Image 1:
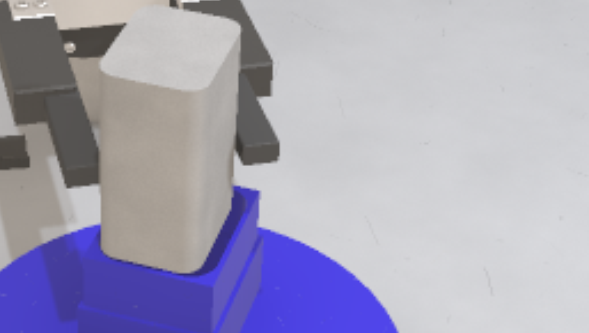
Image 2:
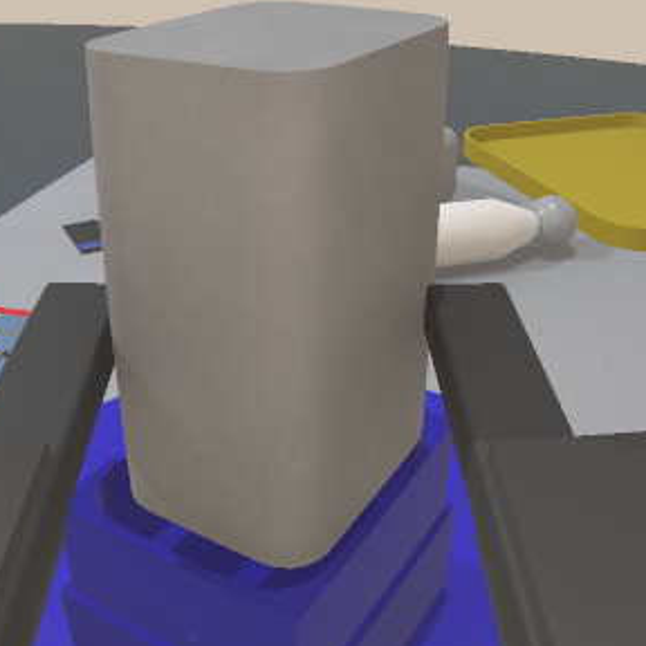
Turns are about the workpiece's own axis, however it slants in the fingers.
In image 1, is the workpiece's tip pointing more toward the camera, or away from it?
away
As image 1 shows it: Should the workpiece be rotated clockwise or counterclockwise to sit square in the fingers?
counterclockwise
